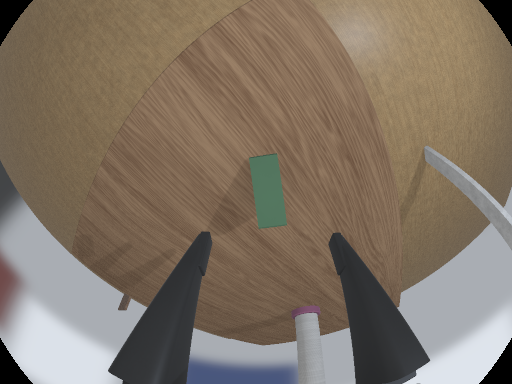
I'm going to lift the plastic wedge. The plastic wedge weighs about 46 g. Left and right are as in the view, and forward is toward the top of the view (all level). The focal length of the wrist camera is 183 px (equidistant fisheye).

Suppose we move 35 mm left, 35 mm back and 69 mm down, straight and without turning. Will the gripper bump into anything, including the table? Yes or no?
Yes
